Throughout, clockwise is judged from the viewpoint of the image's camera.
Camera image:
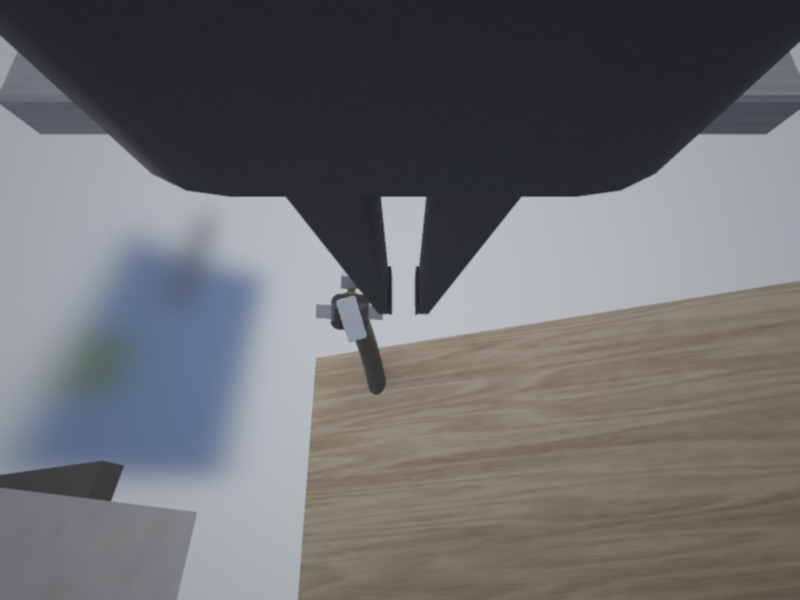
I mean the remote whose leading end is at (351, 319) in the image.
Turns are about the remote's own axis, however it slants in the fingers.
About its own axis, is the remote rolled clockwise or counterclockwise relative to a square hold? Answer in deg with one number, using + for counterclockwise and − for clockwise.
18
